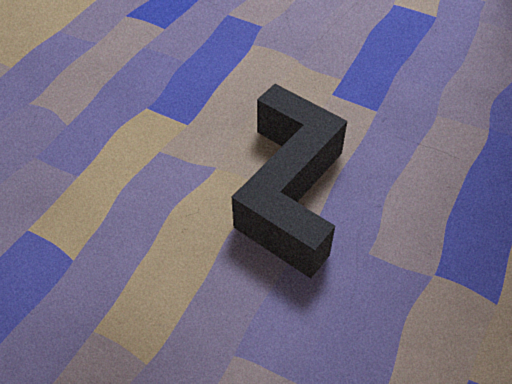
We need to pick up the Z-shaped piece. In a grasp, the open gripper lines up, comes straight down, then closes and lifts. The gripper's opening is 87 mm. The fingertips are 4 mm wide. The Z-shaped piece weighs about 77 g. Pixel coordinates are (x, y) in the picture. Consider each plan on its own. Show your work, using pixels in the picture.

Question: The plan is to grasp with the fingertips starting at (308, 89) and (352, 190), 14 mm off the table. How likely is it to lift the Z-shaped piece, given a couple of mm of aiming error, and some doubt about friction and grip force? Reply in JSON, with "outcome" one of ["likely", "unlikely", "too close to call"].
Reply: Way in: clear.
The fingers overlap it by 15 mm from their tips.
They meet a corner or a slope.
That's too steep for friction to hold.
Answer: {"outcome": "unlikely"}

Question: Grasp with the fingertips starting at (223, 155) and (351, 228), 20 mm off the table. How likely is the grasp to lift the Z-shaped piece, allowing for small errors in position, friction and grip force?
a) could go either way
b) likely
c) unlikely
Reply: Way in: clear.
The fingers overlap it by 10 mm from their tips.
Width at the pads: 18 mm
Once gripped, the pads press on it head-on.
Weight: about 77 g
Center of mass: (291, 173), 16 mm horizontally from the middle of where it's gripped
The pads can hold that.
Answer: b

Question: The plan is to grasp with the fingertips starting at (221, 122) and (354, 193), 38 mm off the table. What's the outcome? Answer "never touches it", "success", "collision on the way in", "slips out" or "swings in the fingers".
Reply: Way in: clear.
Between the pads: nothing. They close 9 mm short of it.
Answer: never touches it

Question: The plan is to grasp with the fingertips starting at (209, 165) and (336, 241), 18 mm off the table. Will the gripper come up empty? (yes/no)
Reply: Way in: clear.
The fingers overlap it by 11 mm from their tips.
Width at the pads: 54 mm
Once gripped, the pads press on it head-on.
Weight: about 77 g
Center of mass: (291, 173), 33 mm horizontally from the middle of where it's gripped
The pads can hold that.
Answer: no

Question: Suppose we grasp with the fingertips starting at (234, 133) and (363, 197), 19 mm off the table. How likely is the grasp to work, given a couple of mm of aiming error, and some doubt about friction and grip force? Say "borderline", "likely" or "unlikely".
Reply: Way in: clear.
The fingers overlap it by 10 mm from their tips.
Width at the pads: 18 mm
Once gripped, the pads press on it head-on.
Weight: about 77 g
Center of mass: (291, 173), 4 mm horizontally from the middle of where it's gripped
The pads can hold that.
Answer: likely

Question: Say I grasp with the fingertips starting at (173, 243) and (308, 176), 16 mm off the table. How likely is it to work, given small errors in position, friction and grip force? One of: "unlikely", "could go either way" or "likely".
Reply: Way in: a finger hits the Z-shaped piece at (308, 158).
Answer: unlikely

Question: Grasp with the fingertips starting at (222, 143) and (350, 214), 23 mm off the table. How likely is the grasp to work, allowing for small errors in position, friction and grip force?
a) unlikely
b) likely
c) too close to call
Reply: Way in: clear.
The fingers overlap it by 7 mm from their tips.
Width at the pads: 17 mm
Once gripped, the pads press on it head-on.
Weight: about 77 g
Center of mass: (291, 173), 11 mm horizontally from the middle of where it's gripped
The pads can hold that.
Answer: b

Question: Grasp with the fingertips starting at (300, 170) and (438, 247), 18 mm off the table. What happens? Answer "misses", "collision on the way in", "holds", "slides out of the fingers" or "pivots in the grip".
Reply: Way in: a finger hits the Z-shaped piece at (299, 159).
Answer: collision on the way in
